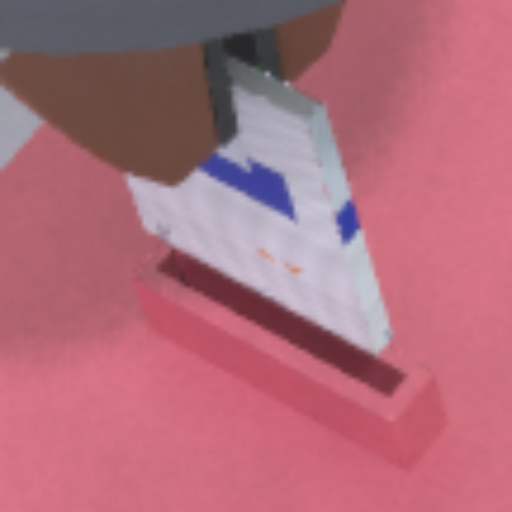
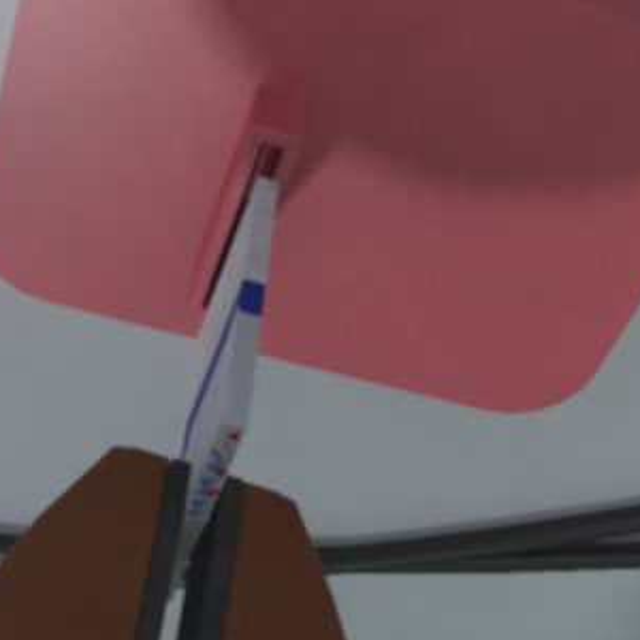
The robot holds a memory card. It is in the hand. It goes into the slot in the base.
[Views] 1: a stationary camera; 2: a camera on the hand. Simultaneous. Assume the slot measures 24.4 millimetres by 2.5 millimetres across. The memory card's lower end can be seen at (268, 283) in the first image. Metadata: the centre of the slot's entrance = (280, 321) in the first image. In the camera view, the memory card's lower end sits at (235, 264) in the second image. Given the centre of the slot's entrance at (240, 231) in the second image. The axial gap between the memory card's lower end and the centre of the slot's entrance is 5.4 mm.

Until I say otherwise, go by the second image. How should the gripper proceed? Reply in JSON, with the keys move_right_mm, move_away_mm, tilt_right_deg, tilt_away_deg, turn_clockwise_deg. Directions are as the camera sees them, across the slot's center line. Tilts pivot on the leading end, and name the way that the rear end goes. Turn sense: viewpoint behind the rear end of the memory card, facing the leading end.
{"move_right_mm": 0.0, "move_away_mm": 0.0, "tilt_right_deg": 0, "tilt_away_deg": 0, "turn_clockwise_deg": 0}
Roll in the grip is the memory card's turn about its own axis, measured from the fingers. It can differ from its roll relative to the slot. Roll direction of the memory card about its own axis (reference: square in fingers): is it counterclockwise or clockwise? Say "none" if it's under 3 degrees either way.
counterclockwise
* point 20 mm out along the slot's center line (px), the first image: (234, 179)
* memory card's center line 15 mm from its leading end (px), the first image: (232, 176)
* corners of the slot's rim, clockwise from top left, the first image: (174, 247), (407, 374), (389, 397), (155, 269)
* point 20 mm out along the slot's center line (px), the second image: (219, 365)
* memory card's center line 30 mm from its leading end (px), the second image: (198, 498)
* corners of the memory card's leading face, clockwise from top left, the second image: (258, 175), (278, 180), (214, 345), (196, 340)
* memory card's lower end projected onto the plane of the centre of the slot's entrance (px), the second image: (240, 231)
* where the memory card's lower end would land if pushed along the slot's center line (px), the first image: (280, 321)
